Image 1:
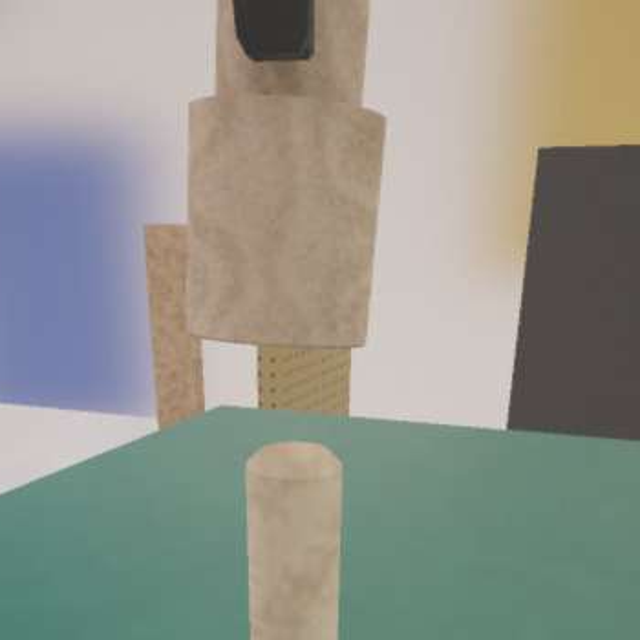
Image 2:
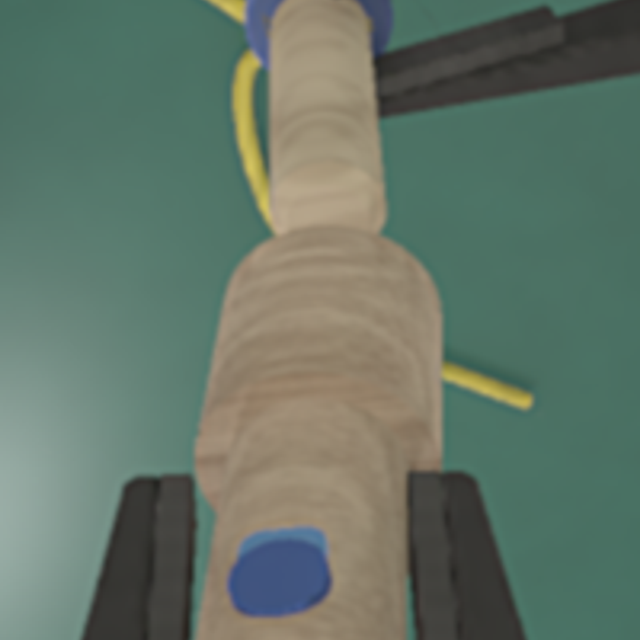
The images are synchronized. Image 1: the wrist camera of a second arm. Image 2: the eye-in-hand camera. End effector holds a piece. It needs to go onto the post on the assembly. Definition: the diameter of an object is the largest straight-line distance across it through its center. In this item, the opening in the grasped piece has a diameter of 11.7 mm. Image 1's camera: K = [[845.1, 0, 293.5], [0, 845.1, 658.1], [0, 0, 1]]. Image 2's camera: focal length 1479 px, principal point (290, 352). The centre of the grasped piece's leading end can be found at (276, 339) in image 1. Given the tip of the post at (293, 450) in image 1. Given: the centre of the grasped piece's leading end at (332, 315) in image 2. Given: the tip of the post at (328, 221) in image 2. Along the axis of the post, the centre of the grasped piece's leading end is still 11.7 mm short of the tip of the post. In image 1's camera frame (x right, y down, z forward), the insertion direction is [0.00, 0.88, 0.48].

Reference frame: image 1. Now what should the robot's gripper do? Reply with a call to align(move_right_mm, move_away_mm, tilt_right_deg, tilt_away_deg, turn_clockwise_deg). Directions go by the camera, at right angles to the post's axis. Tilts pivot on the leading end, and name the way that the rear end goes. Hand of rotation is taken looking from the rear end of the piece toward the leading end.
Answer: align(1.8, -0.3, -4, -4, 0)
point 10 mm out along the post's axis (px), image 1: (293, 356)
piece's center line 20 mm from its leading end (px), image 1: (287, 115)
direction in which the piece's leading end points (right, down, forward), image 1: [-0.06, 0.91, 0.42]
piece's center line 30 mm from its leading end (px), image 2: (308, 562)
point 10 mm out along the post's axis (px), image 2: (330, 286)
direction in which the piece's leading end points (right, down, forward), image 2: [0.08, -0.60, 0.79]
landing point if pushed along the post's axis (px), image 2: (328, 237)
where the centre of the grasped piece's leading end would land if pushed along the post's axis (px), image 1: (277, 450)

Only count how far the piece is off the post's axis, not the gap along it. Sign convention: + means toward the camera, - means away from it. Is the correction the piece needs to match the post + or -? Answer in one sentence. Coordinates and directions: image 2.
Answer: The correction is +.
